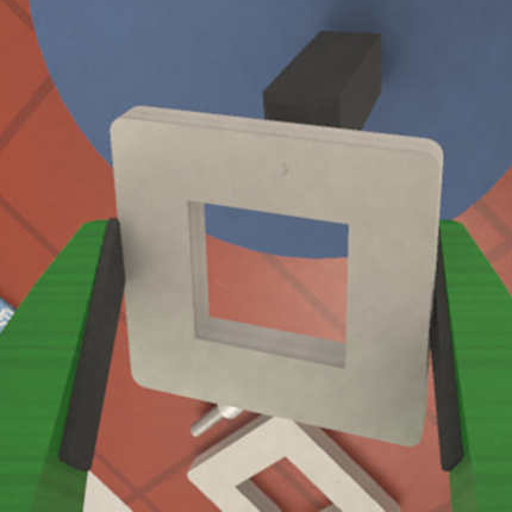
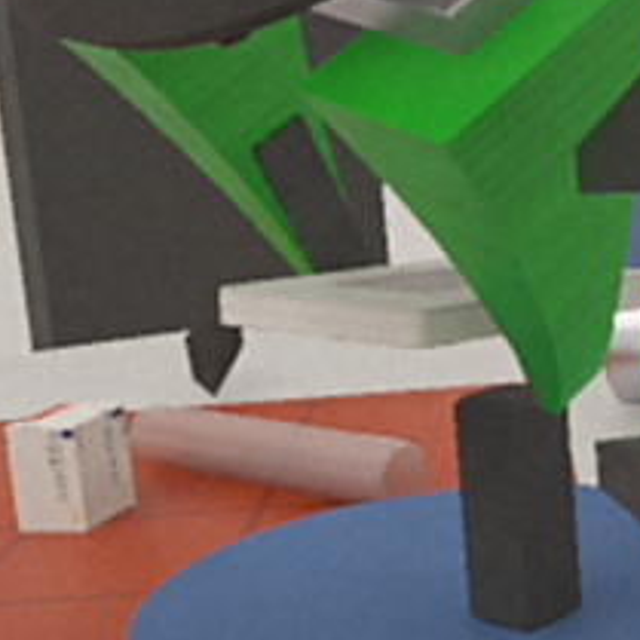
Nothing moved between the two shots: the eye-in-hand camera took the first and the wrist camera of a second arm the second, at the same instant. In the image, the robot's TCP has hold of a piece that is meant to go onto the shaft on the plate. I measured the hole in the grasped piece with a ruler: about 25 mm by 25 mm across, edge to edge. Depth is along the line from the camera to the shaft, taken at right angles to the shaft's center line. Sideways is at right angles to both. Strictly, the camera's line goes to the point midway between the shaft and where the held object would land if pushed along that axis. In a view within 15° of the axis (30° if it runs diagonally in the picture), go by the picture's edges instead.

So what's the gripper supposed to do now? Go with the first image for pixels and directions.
Tilt the piece's back end 2.1° away from the camera, pivoting on its leading end. Turn it 2.1° counterclockwise, as seen from its back end. Shift the piece 8.3 mm left and 13.1 mm toward the camera. Then guide it straight on.
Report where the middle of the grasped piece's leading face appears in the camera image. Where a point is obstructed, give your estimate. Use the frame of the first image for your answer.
[278, 264]
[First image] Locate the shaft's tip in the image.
[299, 134]
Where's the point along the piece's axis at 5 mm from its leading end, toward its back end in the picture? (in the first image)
[268, 282]
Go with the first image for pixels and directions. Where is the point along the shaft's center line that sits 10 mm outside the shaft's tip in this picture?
[281, 160]
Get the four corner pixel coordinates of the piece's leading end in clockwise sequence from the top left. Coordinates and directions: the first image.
[128, 103], [444, 139], [425, 421], [148, 362]
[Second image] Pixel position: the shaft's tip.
[509, 391]
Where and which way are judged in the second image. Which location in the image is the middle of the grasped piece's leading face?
[437, 315]
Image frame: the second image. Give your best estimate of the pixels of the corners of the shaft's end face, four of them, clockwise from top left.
[463, 394], [508, 381], [555, 387], [510, 401]
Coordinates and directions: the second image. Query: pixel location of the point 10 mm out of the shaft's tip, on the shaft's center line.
[505, 332]
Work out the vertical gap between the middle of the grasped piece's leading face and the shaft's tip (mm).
15.6 mm
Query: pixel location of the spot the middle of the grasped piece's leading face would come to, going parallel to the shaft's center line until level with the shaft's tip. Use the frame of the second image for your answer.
[445, 411]
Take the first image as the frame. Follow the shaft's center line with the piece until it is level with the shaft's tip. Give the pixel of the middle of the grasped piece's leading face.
[306, 213]
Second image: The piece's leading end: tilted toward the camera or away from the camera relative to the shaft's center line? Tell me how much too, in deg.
Toward, 1.4°
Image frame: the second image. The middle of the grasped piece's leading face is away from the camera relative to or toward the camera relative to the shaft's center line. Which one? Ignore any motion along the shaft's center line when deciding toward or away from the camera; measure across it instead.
Toward
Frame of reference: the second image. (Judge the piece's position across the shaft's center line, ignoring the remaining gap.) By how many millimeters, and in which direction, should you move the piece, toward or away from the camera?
11.2 mm away from the camera
